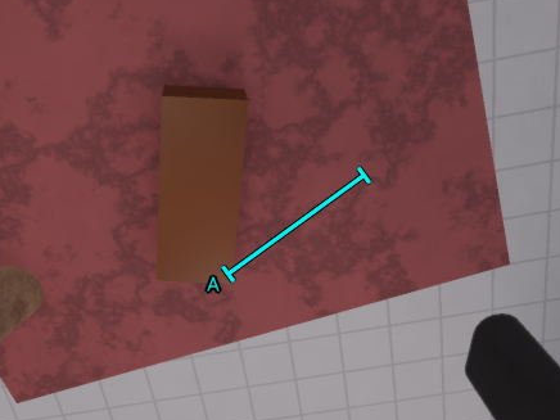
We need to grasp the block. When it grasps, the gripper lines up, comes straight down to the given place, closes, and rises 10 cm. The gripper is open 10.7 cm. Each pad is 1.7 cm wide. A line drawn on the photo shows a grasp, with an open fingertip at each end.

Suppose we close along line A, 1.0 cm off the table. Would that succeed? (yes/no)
no
